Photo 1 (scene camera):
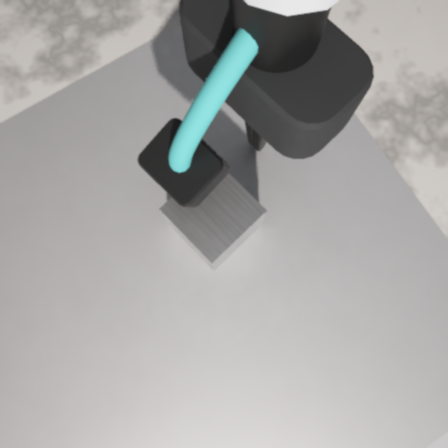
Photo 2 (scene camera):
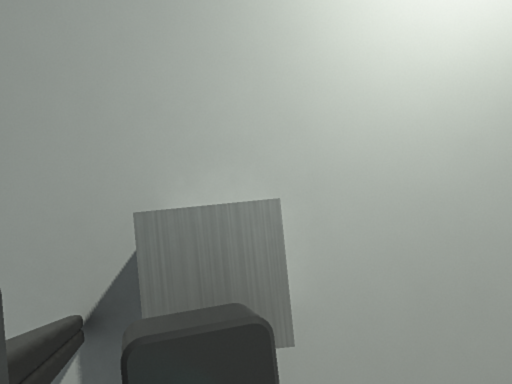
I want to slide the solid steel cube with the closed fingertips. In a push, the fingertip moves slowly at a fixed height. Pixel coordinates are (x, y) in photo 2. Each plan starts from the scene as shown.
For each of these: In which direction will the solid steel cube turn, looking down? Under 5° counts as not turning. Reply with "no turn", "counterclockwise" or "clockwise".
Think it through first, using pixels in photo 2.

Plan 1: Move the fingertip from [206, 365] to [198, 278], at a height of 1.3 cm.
Center of mass: [219, 268]
Looking along the push, its line passes 1.2 cm left of the center of mass.
Pushing on the left turns it clockwise.
Answer: clockwise

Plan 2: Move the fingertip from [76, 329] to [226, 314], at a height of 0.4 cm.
Center of mass: [219, 268]
Looking along the push, its line passes 2.6 cm right of the center of mass.
Pushing on the right turns it counterclockwise.
Answer: counterclockwise

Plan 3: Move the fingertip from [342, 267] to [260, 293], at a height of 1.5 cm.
Center of mass: [219, 268]
Looking along the push, its line passes 1.8 cm left of the center of mass.
Pushing on the left turns it clockwise.
Answer: clockwise
